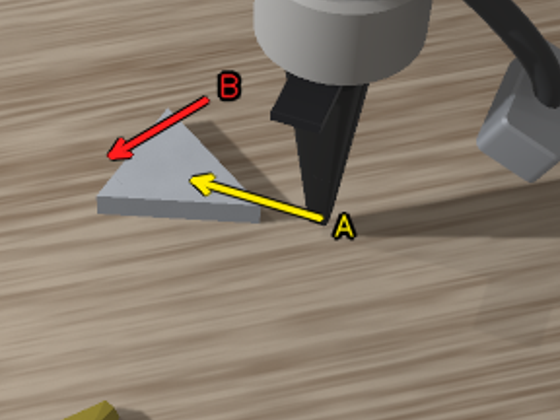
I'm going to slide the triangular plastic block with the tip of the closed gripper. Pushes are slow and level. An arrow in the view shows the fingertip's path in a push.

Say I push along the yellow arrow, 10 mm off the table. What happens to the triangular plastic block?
It slides, and turns clockwise by about 25° (seen from above).
